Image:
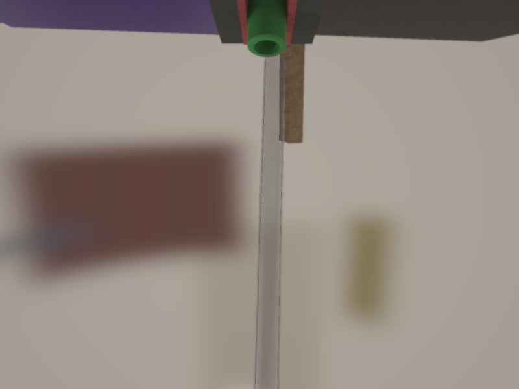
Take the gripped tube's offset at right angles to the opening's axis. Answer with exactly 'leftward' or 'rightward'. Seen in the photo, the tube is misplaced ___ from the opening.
rightward
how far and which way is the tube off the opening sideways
1.7 mm right
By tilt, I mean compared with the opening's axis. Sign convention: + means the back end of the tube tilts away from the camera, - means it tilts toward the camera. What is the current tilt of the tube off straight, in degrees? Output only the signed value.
-6
